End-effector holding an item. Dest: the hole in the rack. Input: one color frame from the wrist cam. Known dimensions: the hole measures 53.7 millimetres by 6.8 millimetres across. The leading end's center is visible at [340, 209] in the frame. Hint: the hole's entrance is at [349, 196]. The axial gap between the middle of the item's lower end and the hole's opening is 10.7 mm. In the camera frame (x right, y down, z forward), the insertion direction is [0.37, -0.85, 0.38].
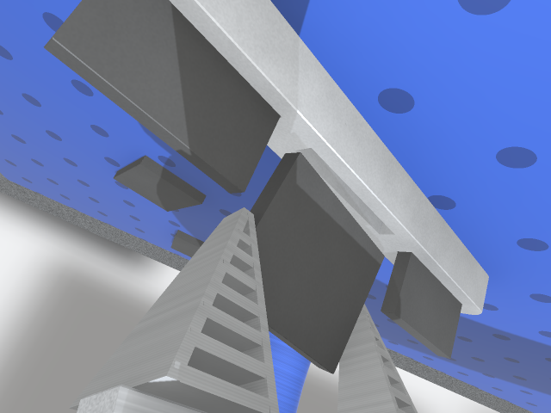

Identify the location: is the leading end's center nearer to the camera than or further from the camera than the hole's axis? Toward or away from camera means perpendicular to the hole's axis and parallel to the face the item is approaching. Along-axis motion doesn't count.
Nearer
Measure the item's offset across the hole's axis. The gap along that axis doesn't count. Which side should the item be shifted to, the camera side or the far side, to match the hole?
The far side, 10.5 mm.
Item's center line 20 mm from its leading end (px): [312, 264]
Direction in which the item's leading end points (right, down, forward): [0.47, -0.80, 0.38]
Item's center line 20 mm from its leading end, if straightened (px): [318, 267]
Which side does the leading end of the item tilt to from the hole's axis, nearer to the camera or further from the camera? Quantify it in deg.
1° further
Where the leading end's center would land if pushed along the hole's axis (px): [350, 180]
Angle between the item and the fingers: 32°
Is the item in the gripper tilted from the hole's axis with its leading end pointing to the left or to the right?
Right
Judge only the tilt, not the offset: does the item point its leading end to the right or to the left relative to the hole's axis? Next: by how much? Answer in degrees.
6° right
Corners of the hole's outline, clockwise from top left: [295, 150], [311, 147], [395, 234], [379, 234]
